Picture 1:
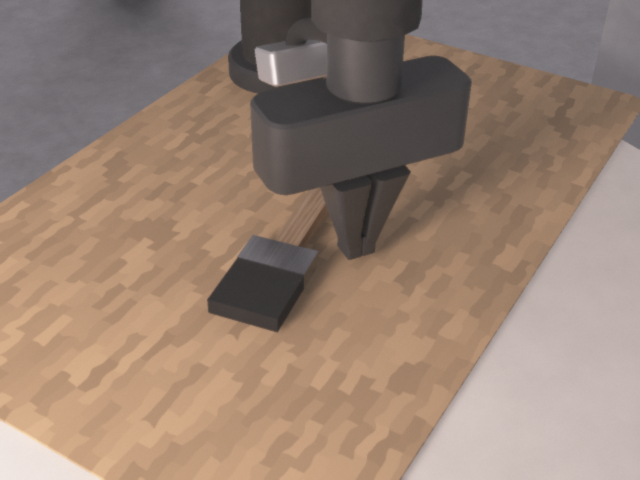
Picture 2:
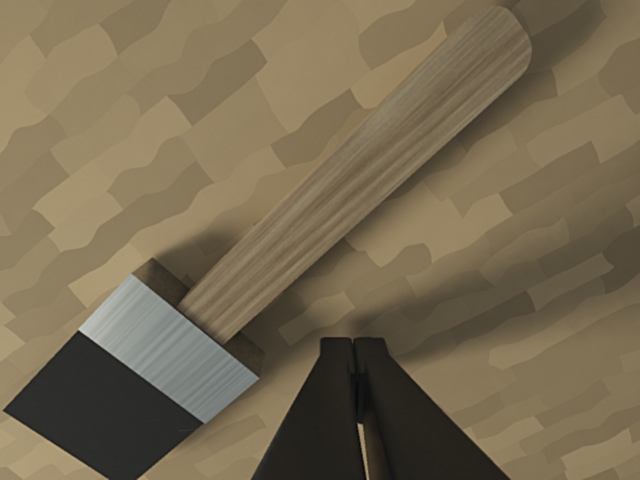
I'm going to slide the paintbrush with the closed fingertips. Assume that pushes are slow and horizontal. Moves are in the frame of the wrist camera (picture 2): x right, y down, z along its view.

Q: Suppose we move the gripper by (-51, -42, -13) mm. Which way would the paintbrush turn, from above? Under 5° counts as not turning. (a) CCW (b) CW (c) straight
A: a
